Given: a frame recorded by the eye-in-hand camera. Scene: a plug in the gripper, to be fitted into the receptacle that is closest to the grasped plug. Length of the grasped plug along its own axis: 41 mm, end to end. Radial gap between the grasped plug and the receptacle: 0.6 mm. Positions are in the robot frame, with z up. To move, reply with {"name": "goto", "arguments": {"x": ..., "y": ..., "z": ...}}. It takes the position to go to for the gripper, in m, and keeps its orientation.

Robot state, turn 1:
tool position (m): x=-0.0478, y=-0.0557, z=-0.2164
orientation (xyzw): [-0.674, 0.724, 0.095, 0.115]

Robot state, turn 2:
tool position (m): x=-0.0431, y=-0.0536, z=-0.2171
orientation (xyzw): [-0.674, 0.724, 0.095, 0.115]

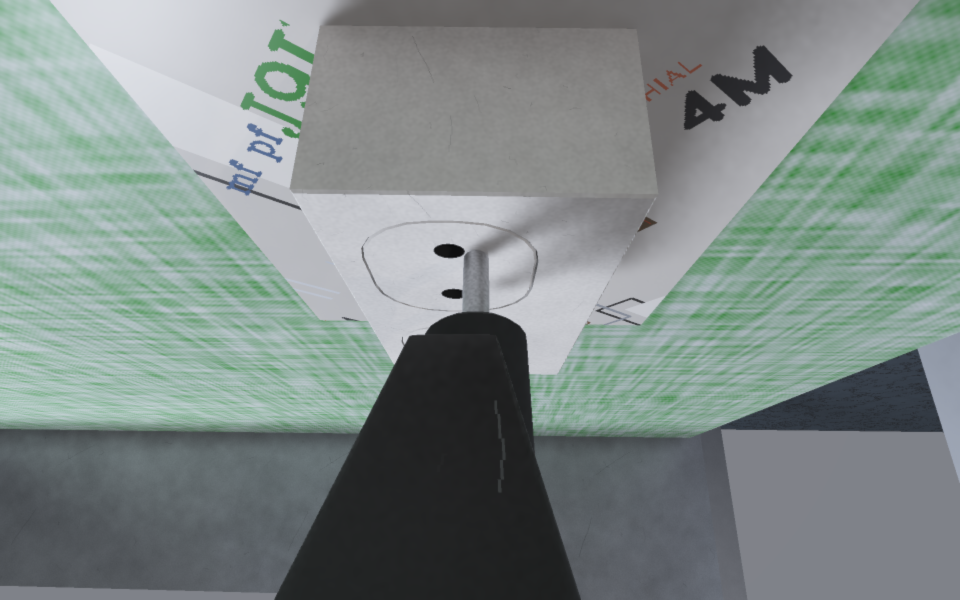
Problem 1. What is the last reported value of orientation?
[-0.674, 0.724, 0.095, 0.115]
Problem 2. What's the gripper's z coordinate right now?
-0.2171
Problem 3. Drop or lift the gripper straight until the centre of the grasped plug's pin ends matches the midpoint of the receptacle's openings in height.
{"name": "goto", "arguments": {"x": -0.0431, "y": -0.0536, "z": -0.2205}}
